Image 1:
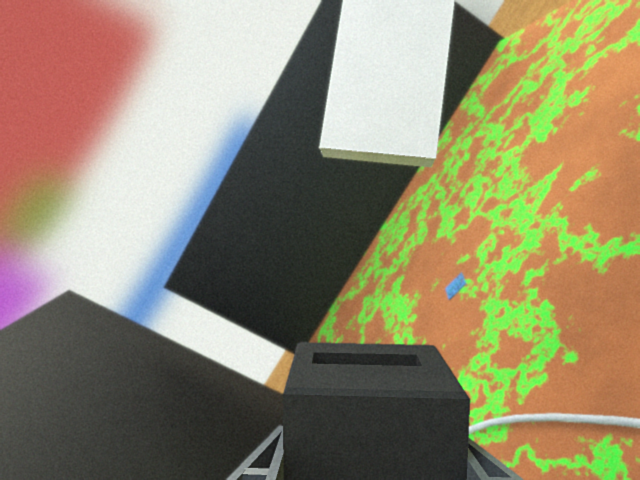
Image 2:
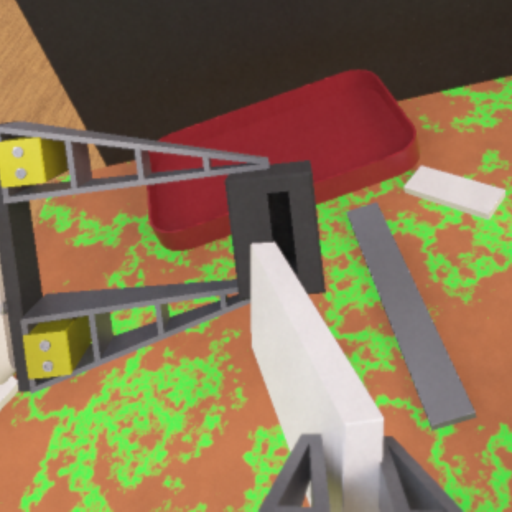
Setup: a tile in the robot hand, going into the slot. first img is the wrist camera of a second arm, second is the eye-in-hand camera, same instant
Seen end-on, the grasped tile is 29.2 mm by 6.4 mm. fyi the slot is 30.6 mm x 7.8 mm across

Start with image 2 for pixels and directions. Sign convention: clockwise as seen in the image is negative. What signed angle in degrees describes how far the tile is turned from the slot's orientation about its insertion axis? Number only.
-6.2
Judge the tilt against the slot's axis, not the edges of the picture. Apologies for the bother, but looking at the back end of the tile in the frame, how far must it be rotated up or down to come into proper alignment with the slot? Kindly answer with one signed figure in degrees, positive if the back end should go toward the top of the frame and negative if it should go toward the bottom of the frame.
+6.2°
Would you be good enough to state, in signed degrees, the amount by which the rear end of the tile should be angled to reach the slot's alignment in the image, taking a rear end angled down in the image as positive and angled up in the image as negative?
-6.2°
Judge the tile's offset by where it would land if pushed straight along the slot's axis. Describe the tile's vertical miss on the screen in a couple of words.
Too far down
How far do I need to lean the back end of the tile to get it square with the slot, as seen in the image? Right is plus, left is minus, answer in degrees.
-15.0°
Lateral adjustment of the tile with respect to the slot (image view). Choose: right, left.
Right
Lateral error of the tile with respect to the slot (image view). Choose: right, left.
Left
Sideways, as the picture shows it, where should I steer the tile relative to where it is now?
Further right
